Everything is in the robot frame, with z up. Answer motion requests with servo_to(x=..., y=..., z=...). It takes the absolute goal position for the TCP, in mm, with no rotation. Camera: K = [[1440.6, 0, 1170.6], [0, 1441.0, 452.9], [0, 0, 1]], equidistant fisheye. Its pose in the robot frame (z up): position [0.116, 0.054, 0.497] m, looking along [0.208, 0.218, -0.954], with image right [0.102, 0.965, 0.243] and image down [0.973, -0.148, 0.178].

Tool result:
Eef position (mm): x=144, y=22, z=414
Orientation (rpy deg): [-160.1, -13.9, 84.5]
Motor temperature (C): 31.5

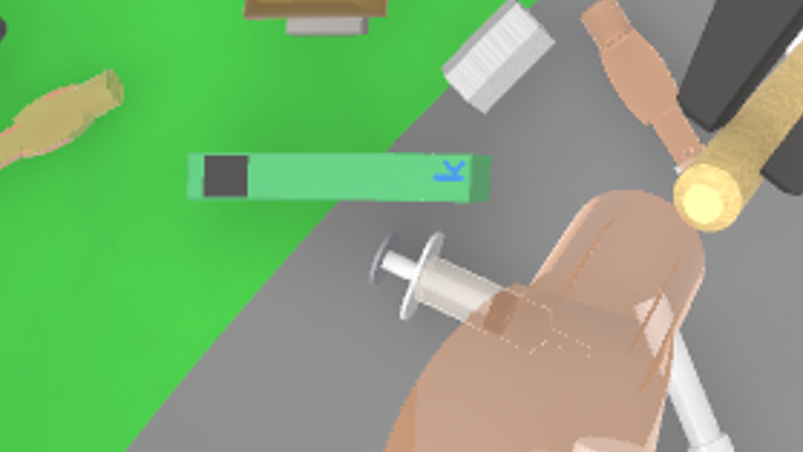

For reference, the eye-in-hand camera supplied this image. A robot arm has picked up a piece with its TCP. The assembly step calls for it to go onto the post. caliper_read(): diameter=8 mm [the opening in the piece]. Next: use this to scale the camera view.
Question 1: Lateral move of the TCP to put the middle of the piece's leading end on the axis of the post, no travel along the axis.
servo_to(x=147, y=22, z=413)

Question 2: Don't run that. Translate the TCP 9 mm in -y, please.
servo_to(x=144, y=13, z=414)
